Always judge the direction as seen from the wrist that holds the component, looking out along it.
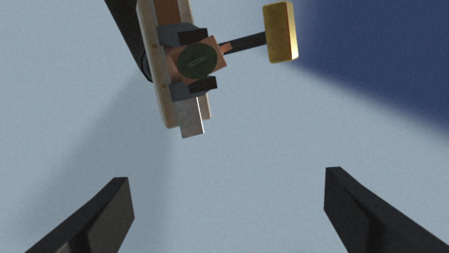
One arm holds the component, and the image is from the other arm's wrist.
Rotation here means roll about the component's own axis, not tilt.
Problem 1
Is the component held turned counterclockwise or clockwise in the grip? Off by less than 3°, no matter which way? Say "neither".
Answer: Clockwise
